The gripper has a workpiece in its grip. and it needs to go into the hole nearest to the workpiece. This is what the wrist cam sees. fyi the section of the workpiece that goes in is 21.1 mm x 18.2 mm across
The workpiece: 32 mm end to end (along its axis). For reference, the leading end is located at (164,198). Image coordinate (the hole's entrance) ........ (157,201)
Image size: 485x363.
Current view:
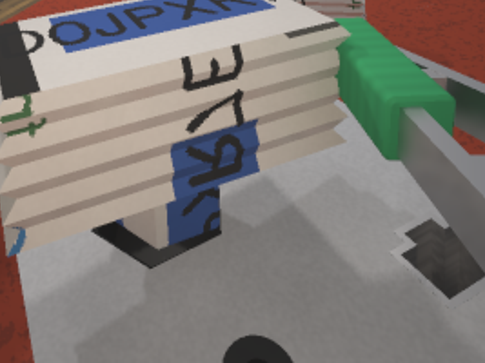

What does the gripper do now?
Tilt the workpiece's rear end 6 degrees to the left, pivoting on its leading end. Shift the workpiece 1 mm to the left and 5 mm away from the viewer. Then slide it straight in.
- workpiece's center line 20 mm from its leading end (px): (158,91)
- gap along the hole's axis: 6 mm
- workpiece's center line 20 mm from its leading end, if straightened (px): (146,95)
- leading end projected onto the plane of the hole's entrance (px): (169,225)
